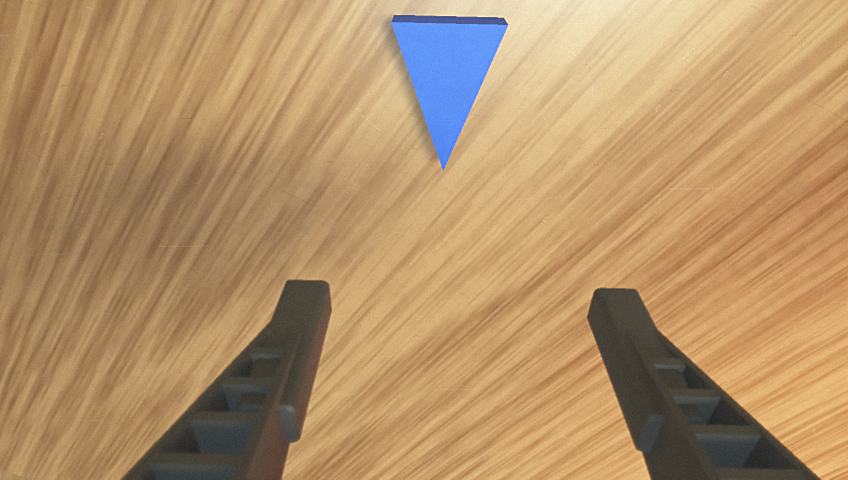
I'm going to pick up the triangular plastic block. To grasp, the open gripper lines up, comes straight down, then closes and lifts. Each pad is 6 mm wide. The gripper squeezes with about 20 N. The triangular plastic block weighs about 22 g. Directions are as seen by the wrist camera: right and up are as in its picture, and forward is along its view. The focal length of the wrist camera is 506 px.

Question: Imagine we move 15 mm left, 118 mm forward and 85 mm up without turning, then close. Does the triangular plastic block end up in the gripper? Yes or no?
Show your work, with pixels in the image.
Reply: Open fingertips: (346, 75) and (468, 78)
Their height above the table: 7 mm
Way in: a finger hits the triangular plastic block at (470, 93).
Answer: No
